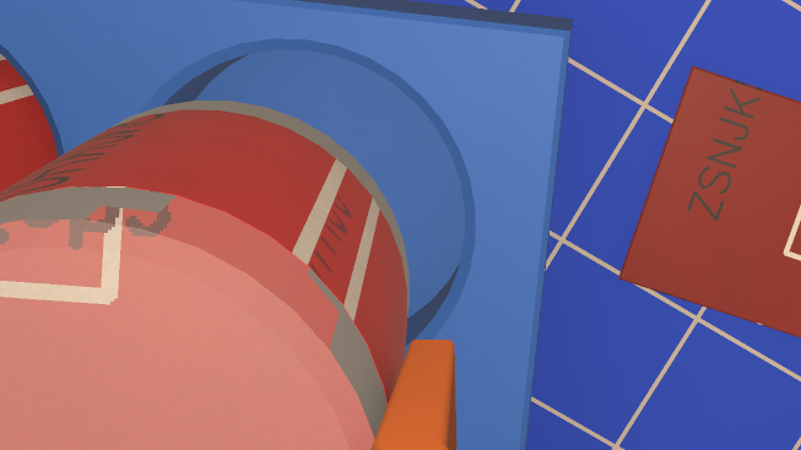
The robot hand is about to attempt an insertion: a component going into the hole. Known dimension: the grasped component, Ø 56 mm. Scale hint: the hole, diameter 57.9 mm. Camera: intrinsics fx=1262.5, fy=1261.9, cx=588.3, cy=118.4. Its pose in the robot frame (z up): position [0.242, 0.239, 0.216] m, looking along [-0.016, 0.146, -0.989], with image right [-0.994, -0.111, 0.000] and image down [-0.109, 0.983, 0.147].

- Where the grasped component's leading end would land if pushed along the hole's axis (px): x=263, y=243
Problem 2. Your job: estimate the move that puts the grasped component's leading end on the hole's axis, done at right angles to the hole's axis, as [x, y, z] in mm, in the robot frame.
[-4.5, -4.1, 0.0]
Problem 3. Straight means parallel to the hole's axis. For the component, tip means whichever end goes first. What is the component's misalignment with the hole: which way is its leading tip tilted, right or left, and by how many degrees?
Left, 6 degrees
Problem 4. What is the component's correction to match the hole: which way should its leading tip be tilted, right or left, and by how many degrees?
Right, 6 degrees
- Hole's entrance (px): x=291, y=222
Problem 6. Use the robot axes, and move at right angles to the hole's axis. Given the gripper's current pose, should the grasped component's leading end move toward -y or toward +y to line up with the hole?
-y
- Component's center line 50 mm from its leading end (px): x=138, y=412
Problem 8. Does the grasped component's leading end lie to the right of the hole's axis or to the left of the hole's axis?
Left
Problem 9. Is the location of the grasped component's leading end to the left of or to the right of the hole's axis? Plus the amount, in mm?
Left, 4.9 mm
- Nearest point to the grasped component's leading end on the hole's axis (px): x=251, y=261
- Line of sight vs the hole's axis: 19 degrees
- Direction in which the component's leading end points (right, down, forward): [-0.11, -0.15, 0.98]
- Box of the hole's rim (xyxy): [119, 51, 463, 387]
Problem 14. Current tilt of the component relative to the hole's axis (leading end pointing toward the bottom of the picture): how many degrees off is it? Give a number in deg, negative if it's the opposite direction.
0
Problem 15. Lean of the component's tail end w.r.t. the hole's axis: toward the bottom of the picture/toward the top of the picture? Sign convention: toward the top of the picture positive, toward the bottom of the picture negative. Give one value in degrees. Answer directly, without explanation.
0
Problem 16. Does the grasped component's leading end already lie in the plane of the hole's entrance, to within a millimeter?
No
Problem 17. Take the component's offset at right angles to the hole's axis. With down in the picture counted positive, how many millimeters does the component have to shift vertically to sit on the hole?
-3.6 mm
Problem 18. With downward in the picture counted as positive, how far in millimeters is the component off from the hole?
+3.6 mm
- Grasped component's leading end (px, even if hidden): x=219, y=285
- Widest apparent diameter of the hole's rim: 348 px
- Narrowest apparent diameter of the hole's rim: 331 px
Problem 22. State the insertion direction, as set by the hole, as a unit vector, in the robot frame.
[0.00, 0.00, -1.00]
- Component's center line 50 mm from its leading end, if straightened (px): x=86, y=412
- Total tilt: 6 degrees
